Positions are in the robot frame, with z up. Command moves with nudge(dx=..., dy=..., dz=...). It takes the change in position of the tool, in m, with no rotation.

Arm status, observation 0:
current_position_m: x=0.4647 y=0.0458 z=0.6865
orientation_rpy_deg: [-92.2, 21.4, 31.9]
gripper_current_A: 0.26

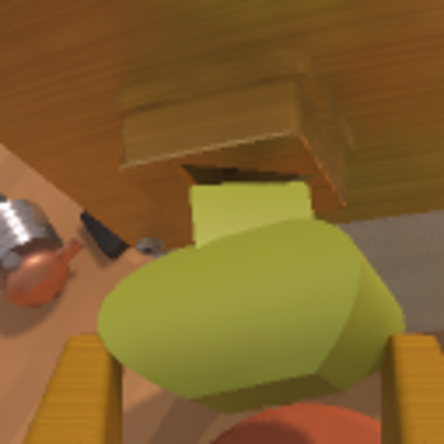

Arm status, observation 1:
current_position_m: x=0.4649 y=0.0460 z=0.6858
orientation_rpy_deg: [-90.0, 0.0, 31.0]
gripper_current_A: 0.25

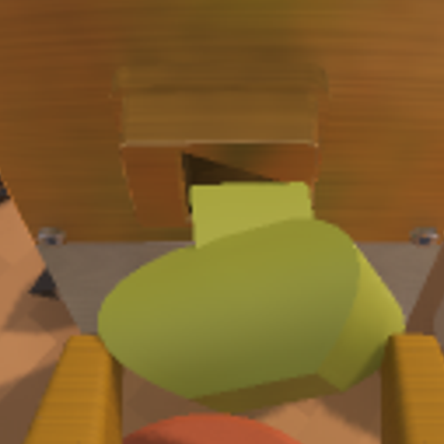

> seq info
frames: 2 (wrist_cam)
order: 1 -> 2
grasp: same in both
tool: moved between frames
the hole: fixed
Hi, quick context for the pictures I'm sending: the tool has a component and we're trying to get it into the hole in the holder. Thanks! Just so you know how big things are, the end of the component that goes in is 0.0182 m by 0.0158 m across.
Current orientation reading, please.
[-90.0, 0.0, 31.0]
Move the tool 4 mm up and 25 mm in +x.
nudge(dx=0.0250, dy=0.0000, dz=0.0040)
